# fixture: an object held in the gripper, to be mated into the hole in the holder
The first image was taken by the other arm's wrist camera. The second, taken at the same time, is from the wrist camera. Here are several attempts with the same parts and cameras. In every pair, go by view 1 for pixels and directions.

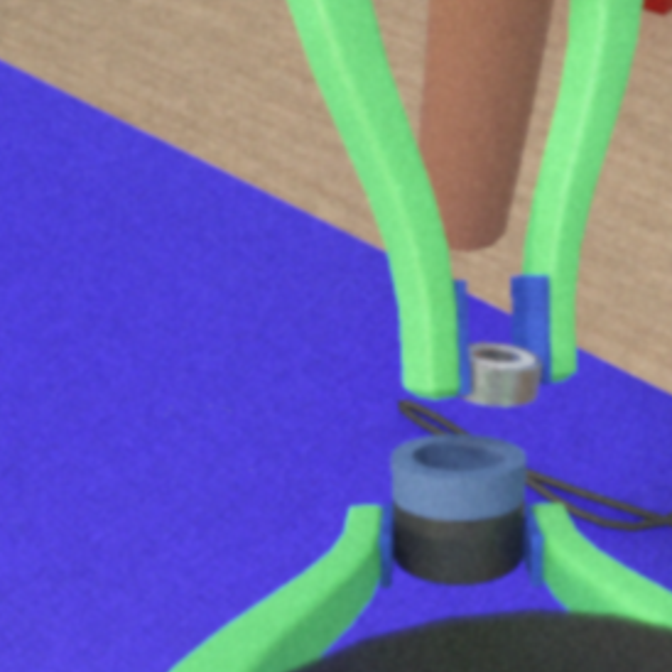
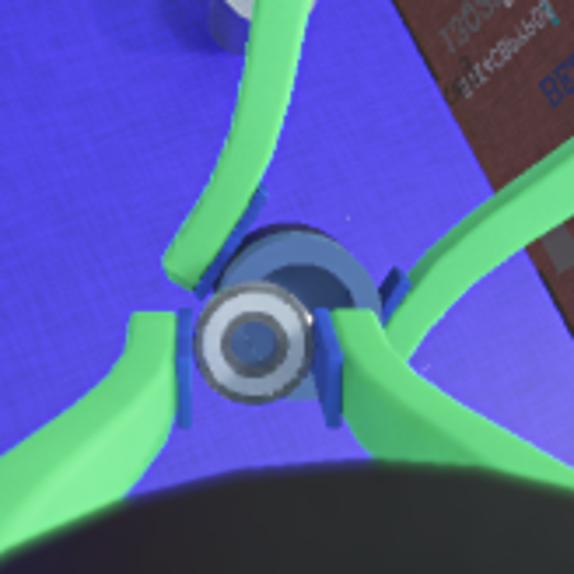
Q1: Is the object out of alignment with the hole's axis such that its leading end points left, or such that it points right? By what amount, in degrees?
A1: left, 5.1 degrees
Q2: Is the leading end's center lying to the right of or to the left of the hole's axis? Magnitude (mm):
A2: right, 7.1 mm
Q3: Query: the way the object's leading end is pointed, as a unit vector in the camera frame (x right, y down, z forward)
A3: [-0.08, 0.92, 0.38]

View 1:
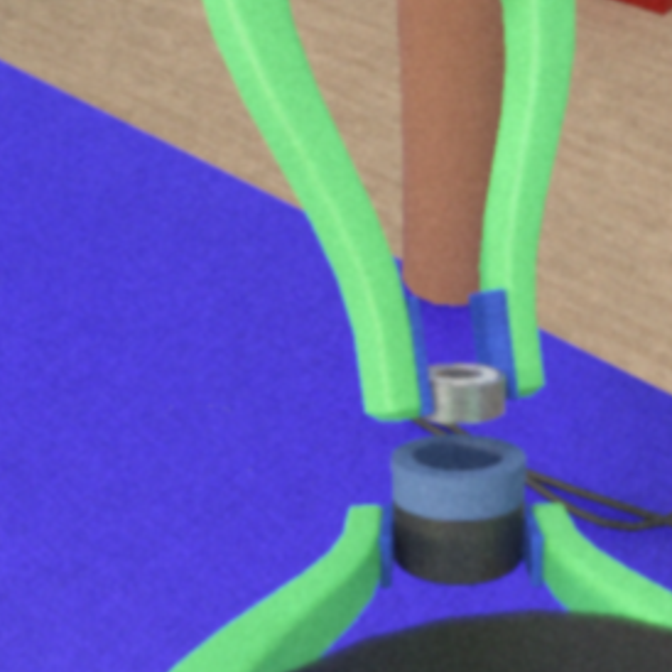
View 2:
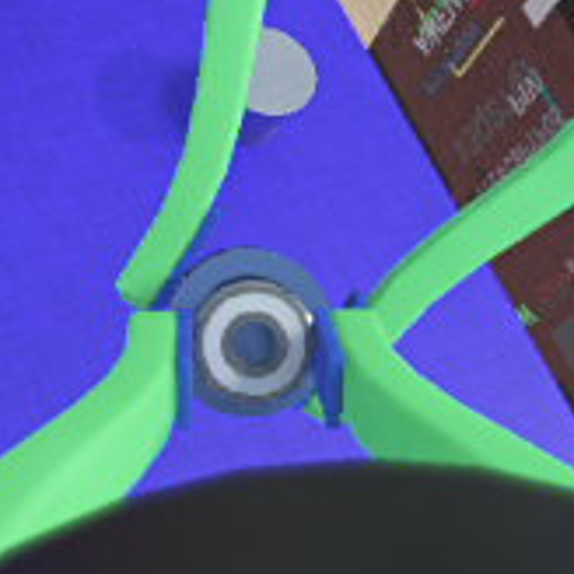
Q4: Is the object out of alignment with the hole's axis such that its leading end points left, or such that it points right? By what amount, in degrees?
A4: 0.0 degrees
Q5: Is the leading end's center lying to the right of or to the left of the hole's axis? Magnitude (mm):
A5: 0.0 mm
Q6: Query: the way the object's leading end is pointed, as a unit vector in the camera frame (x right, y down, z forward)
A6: [0.00, 0.95, 0.31]

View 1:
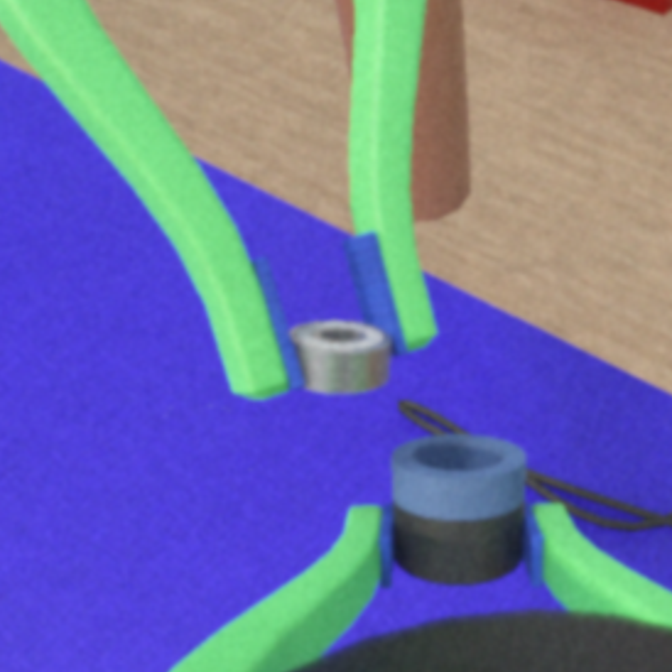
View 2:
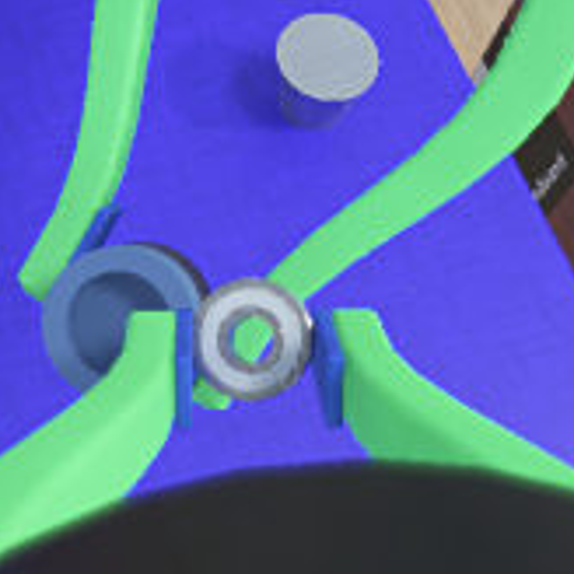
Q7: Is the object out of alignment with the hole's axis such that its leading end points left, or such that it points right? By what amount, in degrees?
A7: left, 3.6 degrees
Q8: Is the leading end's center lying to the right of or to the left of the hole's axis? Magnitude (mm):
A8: left, 23.7 mm
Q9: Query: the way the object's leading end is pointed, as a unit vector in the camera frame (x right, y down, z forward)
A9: [-0.07, 0.91, 0.41]

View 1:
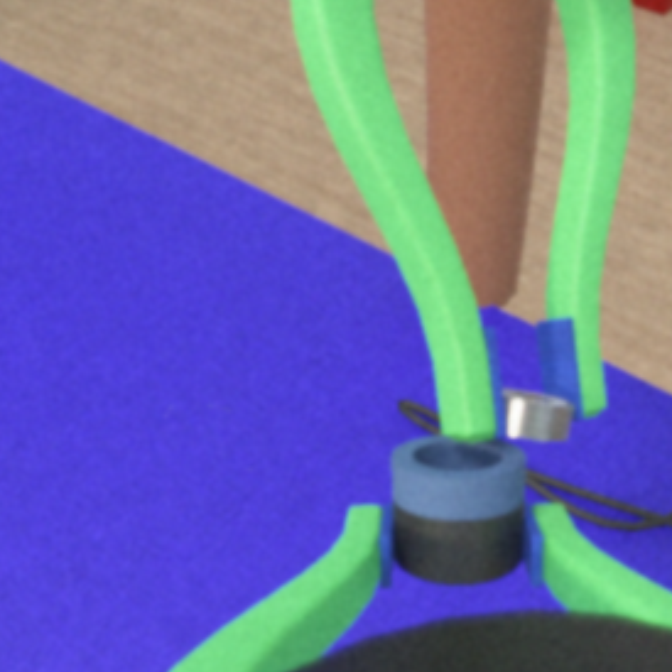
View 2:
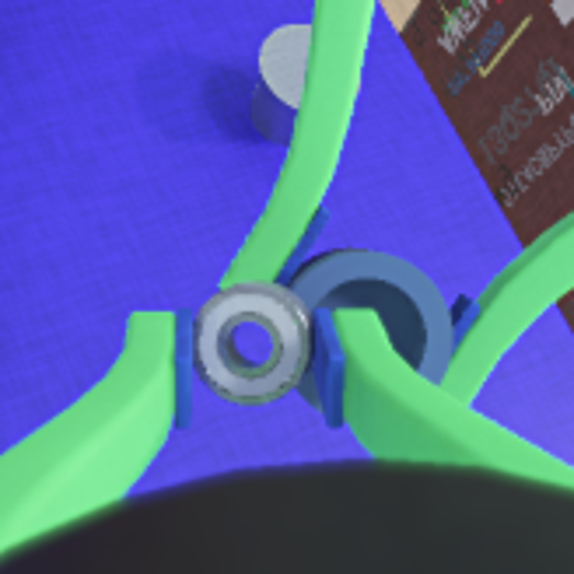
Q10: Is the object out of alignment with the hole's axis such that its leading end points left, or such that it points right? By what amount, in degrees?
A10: left, 9.0 degrees
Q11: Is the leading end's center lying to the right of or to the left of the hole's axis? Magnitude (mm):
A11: right, 14.4 mm
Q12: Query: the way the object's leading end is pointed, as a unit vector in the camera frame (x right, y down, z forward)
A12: [-0.16, 0.97, 0.18]

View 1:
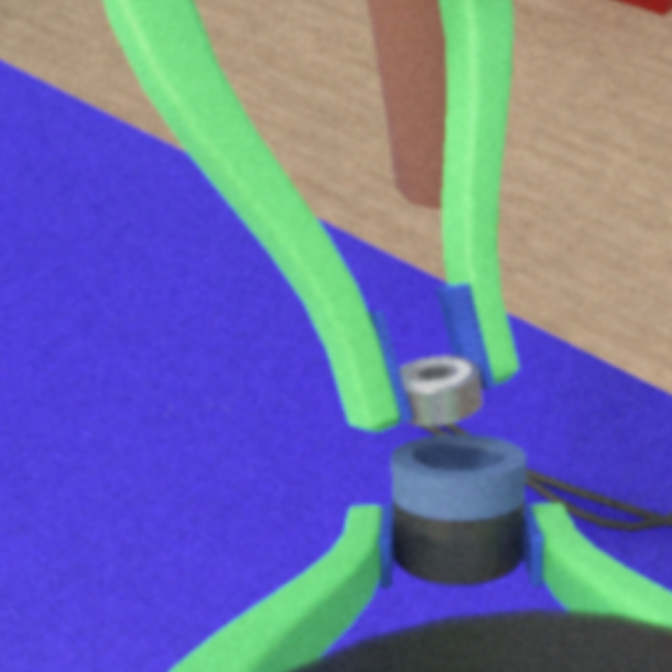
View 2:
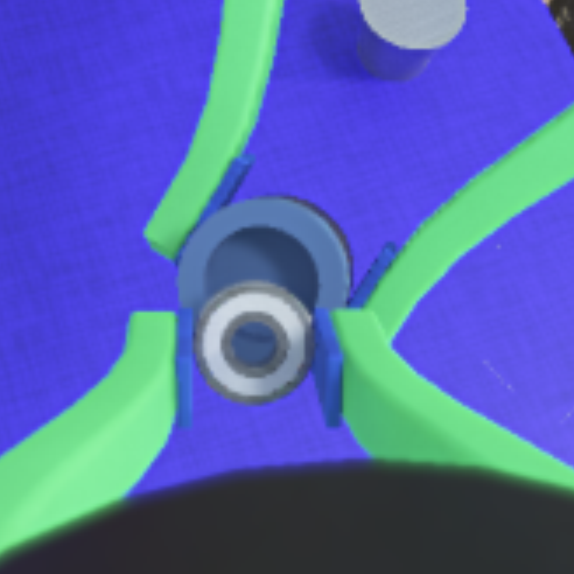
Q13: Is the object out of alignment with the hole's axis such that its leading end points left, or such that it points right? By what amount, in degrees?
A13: right, 7.1 degrees
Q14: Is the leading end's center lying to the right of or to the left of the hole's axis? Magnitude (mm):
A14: left, 4.3 mm
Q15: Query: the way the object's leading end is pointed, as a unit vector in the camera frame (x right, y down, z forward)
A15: [0.13, 0.89, 0.45]
